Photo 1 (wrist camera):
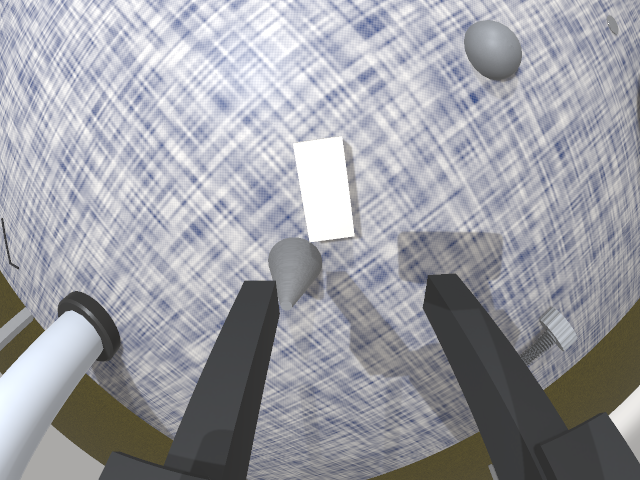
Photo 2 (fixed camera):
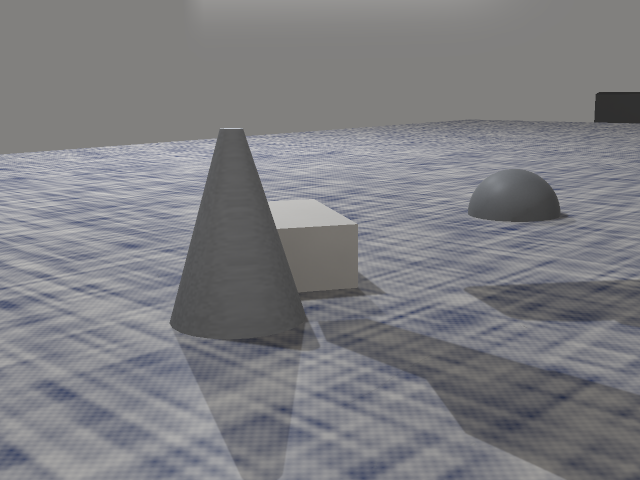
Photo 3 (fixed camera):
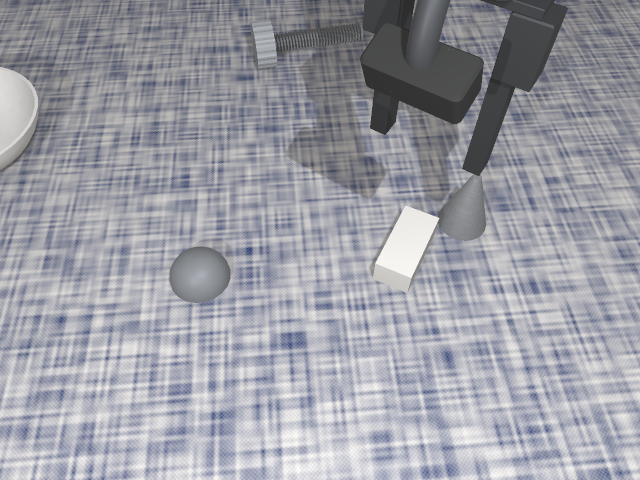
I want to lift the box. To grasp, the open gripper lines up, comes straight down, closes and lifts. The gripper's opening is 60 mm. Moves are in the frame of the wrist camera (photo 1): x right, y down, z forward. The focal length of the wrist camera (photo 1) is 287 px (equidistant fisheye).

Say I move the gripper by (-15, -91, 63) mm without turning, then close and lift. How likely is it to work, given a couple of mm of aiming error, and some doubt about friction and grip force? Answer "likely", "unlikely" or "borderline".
borderline

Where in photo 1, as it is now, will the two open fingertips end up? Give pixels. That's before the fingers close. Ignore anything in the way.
(271, 134) and (363, 131)

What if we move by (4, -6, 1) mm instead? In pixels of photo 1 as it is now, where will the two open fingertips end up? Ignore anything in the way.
(287, 281) and (431, 275)

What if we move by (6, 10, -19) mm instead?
(288, 334) and (454, 324)

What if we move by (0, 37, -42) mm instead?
(264, 435) and (456, 422)

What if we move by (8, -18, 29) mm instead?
(302, 249) and (419, 245)
